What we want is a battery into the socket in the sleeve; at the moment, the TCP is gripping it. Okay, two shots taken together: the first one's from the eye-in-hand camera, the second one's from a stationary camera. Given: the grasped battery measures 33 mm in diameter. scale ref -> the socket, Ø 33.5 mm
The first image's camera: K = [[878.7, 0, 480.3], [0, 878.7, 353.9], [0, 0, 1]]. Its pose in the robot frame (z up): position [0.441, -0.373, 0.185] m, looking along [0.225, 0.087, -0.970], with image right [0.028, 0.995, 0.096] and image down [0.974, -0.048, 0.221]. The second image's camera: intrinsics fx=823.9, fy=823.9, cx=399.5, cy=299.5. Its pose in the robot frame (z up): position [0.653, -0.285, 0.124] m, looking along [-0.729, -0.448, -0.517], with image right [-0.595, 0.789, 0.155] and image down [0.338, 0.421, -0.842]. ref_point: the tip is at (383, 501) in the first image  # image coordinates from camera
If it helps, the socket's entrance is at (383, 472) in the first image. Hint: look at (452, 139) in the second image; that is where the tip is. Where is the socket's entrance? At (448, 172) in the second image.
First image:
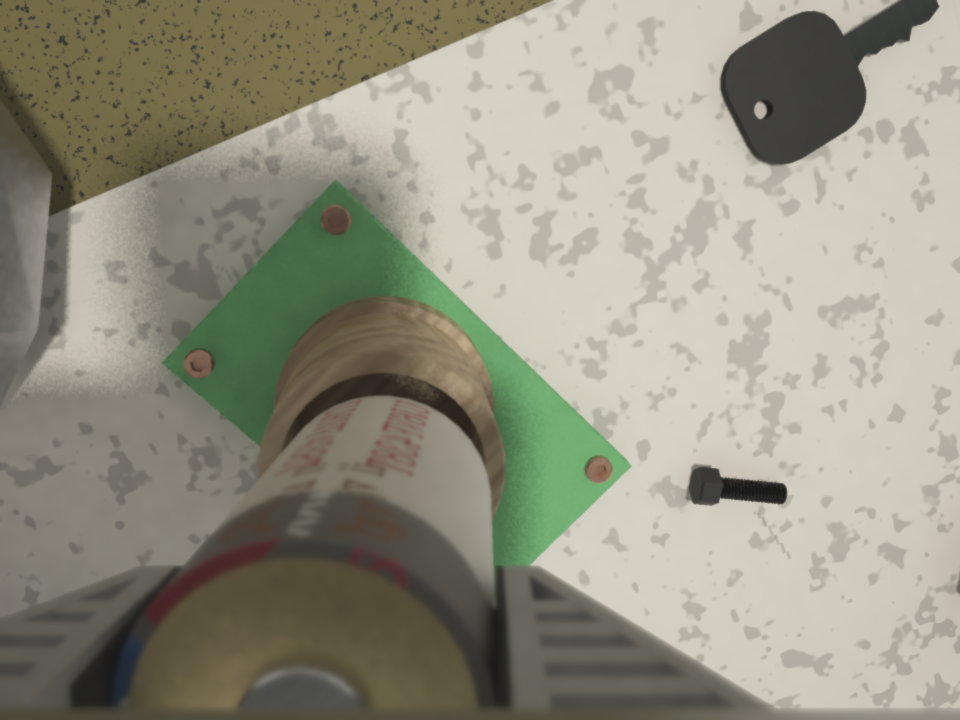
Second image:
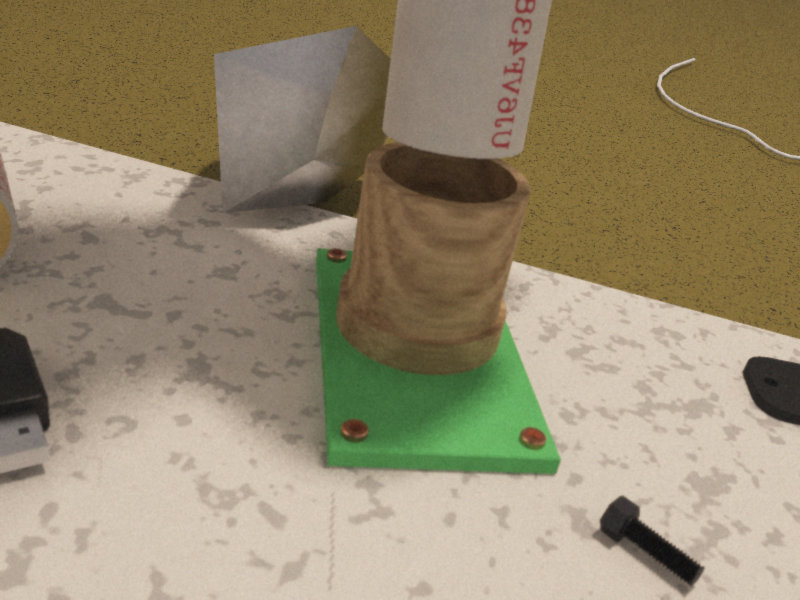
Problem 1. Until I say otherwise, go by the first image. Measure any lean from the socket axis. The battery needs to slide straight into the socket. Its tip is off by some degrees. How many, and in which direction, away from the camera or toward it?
4 degrees, away from the camera.
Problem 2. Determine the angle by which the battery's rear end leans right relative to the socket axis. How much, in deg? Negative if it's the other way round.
-6
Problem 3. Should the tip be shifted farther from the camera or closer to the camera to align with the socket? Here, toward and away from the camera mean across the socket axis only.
Closer
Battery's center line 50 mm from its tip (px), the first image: (326, 662)
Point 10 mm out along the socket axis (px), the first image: (382, 496)
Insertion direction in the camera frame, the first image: [-0.10, -0.22, 0.97]
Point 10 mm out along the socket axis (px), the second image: (456, 132)
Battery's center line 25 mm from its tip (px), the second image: (469, 27)
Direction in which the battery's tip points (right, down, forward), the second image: [-0.13, 0.90, 0.41]
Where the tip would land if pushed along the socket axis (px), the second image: (445, 173)
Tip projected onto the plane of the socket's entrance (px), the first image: (383, 480)
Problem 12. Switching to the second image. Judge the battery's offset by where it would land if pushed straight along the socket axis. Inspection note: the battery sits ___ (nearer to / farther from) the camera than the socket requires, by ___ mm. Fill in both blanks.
Nearer to, 1.2 mm
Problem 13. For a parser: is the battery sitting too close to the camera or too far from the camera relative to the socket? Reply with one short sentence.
It is too close to the camera.
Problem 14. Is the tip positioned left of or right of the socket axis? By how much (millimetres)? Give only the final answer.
Left, 0.7 mm
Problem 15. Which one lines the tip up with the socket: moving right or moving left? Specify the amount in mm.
Right, 0.7 mm
